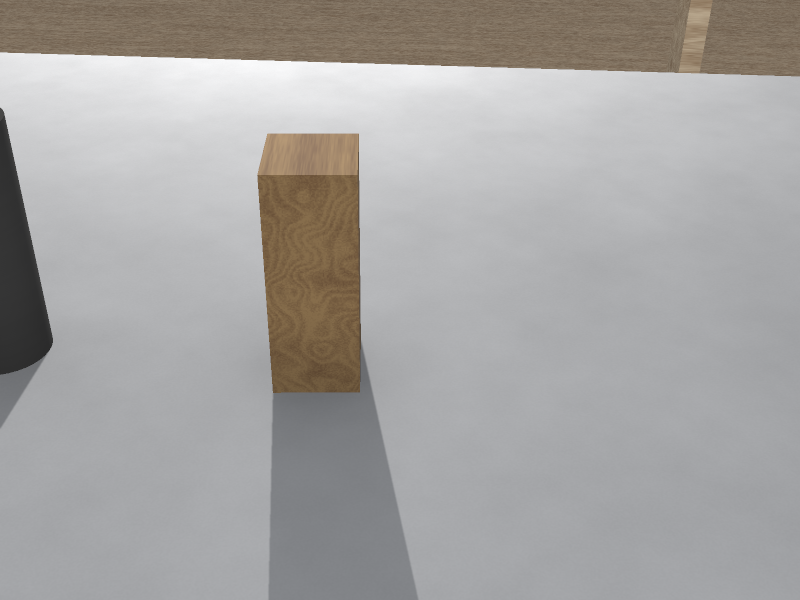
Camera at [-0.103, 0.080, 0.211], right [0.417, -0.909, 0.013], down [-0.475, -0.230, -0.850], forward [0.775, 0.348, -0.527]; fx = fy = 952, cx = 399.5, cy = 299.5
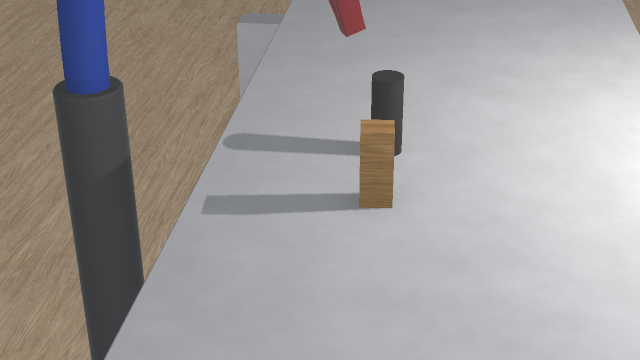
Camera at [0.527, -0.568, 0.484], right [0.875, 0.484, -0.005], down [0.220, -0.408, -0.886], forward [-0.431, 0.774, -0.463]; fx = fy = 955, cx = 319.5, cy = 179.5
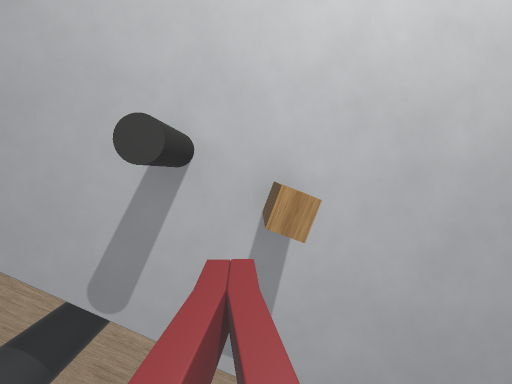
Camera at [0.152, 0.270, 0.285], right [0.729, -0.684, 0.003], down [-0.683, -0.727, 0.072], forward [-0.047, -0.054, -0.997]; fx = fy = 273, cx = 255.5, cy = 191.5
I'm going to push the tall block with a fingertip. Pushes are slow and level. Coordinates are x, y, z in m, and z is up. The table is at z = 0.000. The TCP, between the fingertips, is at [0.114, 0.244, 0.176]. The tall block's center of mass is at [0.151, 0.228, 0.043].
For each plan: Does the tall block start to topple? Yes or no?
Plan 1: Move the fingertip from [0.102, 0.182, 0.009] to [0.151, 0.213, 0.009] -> No
